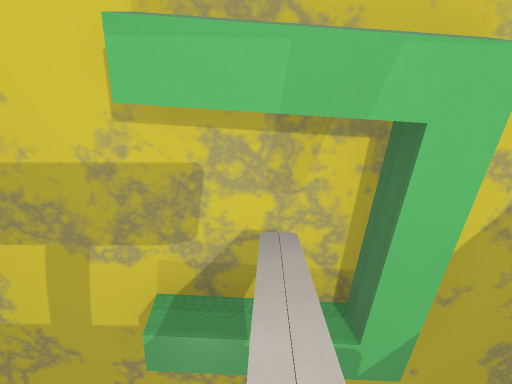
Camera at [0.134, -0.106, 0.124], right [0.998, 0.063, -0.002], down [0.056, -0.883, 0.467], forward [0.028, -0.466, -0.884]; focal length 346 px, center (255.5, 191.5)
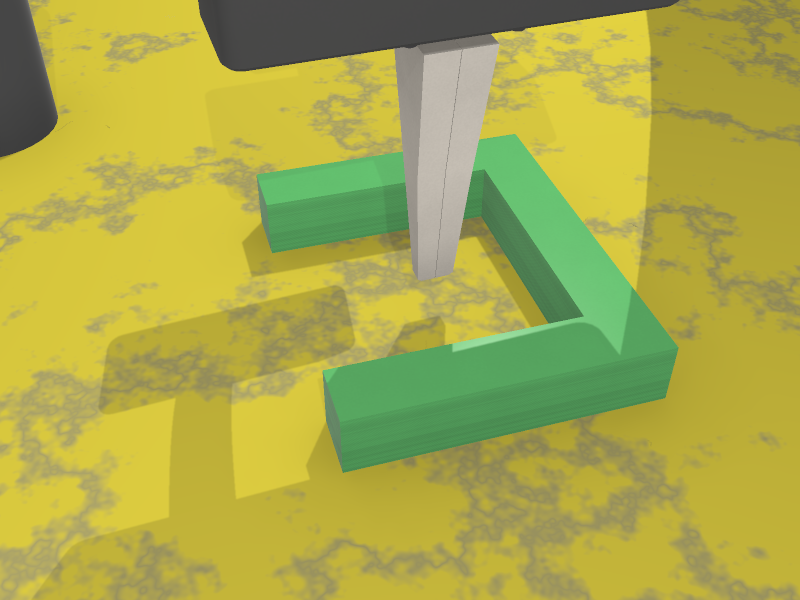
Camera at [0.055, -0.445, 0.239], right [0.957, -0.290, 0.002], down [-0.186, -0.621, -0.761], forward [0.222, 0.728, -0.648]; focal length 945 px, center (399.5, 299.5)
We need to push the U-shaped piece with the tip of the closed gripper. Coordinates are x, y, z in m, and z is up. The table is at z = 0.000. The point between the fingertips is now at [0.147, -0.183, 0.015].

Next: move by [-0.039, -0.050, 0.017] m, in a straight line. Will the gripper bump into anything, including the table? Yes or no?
No

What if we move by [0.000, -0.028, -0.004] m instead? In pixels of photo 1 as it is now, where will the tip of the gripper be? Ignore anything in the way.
[271, 285]
